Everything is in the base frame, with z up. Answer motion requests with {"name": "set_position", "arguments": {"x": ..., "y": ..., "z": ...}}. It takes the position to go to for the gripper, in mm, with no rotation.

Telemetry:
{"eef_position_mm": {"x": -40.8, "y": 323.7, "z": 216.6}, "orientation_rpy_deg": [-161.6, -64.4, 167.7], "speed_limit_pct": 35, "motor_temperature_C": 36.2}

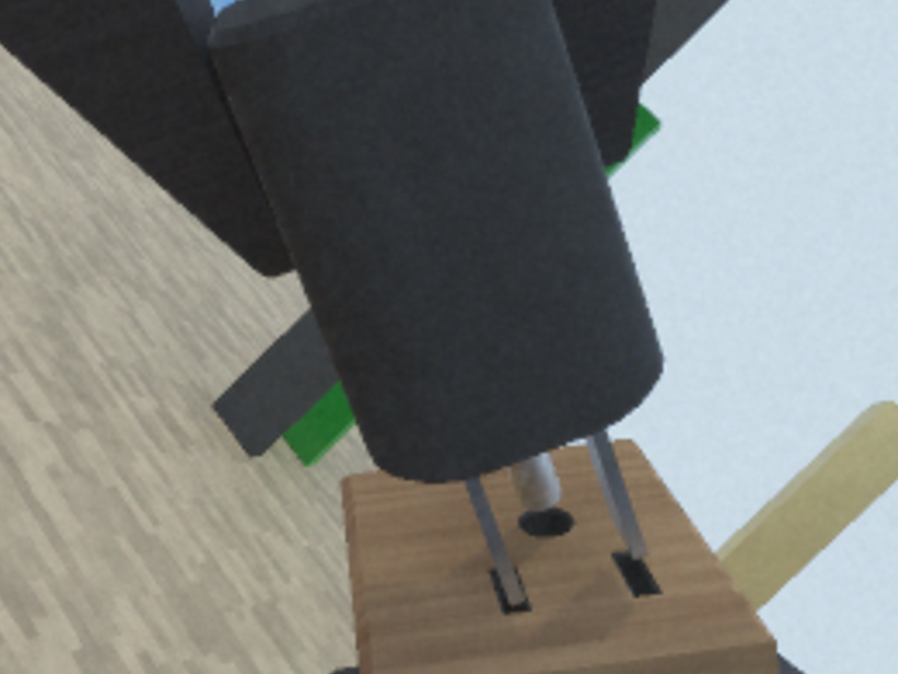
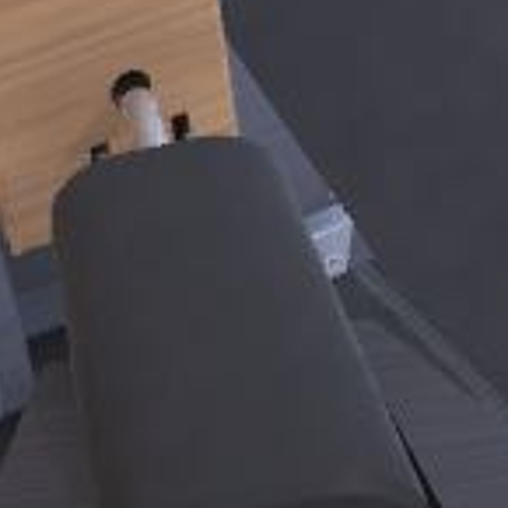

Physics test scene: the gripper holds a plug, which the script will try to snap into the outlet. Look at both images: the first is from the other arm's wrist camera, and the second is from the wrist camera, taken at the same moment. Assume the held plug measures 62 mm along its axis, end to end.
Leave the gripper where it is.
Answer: {"name": "set_position", "arguments": {"x": -40.8, "y": 323.7, "z": 216.6}}
